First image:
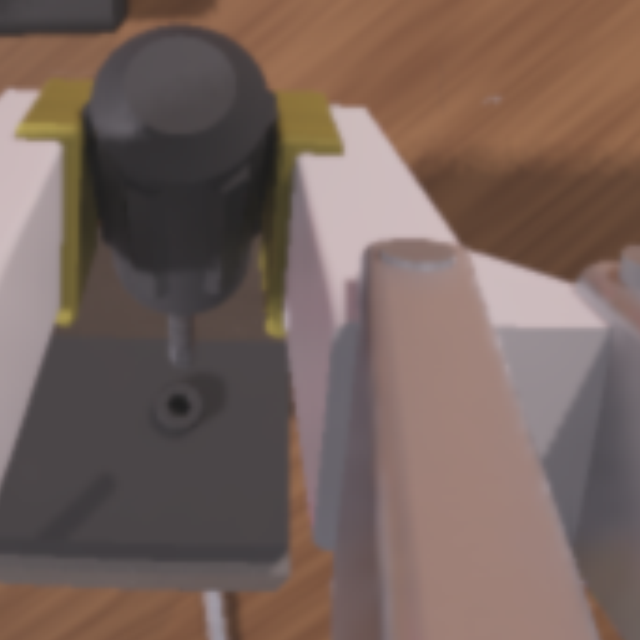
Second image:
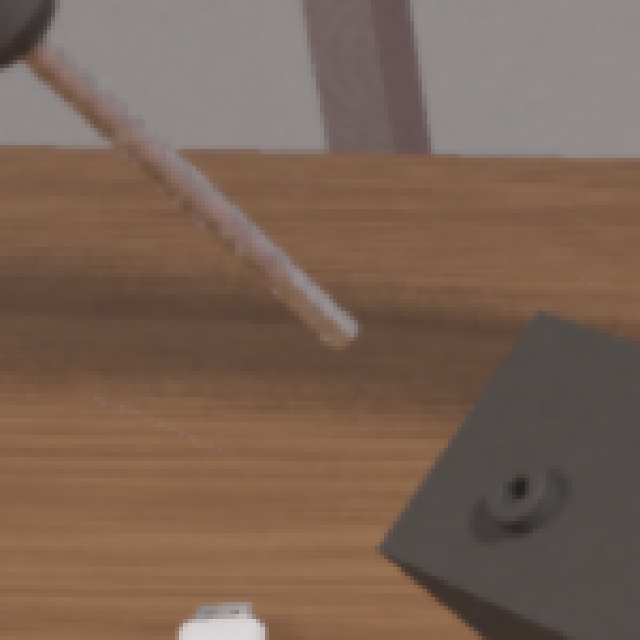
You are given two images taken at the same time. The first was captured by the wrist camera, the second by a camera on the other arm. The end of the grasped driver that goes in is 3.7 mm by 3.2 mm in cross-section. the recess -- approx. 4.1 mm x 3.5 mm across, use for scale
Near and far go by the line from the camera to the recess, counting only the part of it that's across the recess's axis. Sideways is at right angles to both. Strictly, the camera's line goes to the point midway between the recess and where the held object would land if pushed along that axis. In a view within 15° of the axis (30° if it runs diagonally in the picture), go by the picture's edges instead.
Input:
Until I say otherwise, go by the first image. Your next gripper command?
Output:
It's lined up and straight, so slide it straight in.
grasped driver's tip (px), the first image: (183, 358)
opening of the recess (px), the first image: (180, 404)
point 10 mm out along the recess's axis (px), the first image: (180, 390)
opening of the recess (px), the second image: (513, 489)
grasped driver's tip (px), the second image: (345, 336)
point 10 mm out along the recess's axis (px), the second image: (456, 436)
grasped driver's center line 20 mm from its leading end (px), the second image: (200, 201)
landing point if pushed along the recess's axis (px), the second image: (509, 491)
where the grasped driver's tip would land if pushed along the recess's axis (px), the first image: (182, 402)
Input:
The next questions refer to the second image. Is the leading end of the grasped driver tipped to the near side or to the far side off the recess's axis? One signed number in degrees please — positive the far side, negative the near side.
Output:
+1
